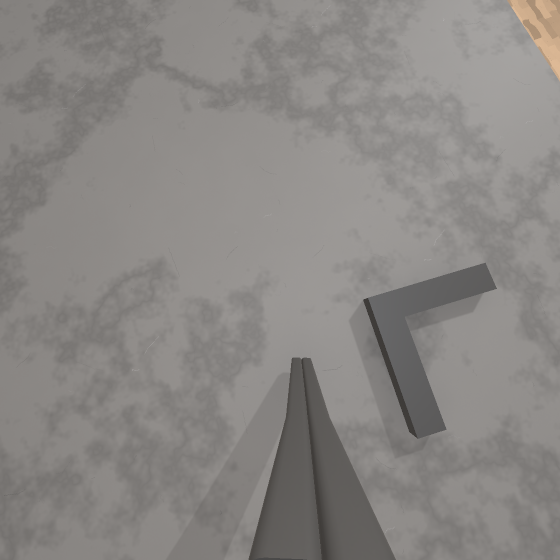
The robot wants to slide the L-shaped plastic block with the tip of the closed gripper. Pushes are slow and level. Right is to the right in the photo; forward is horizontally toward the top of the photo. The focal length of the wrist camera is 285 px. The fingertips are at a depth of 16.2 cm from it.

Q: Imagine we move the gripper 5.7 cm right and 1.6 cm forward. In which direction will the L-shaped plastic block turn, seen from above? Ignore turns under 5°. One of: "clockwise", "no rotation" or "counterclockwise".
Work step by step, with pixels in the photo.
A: The push goes from (301, 364) to (400, 335).
In the photo, it goes mostly right.
The center of mass is at (418, 330).
The push's line passes through the center of mass.
Pushing right, through the center of mass, slides it with almost no turn.
Answer: no rotation

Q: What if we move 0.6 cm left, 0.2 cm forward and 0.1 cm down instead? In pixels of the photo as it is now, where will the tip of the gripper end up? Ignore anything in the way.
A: (291, 360)

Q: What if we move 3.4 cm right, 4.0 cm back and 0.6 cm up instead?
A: (367, 445)

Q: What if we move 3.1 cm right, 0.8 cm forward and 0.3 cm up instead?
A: (356, 351)

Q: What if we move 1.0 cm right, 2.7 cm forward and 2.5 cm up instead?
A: (324, 313)

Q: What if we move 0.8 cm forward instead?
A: (300, 350)
